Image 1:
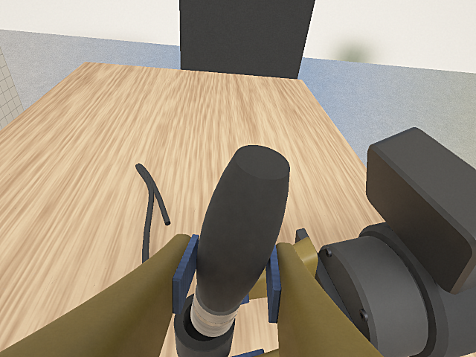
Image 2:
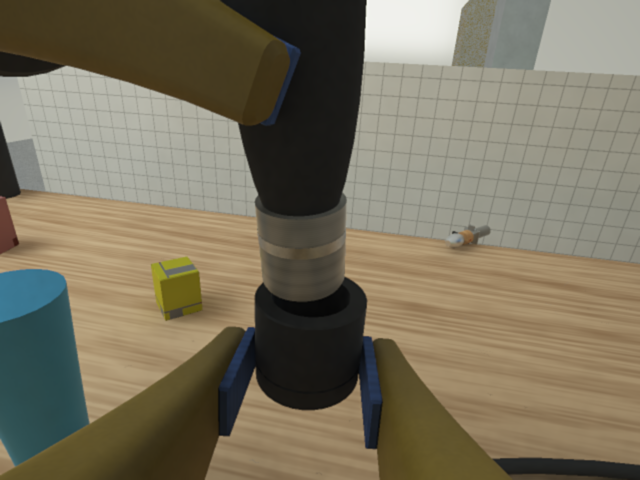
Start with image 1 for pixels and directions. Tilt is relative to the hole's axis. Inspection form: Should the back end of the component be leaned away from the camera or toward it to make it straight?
The back end should be leaned 2.1° away from the camera.

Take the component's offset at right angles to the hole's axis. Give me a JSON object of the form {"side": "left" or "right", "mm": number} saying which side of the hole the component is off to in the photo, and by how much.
{"side": "right", "mm": 3.2}

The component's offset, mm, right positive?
3.2 mm

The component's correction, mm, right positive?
-3.2 mm

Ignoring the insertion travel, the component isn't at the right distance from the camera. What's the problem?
It's too close to the camera.

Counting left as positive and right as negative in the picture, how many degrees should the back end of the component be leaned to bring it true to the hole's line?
6.9°

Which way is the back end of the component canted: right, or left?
It's canted right.

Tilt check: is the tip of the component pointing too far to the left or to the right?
left
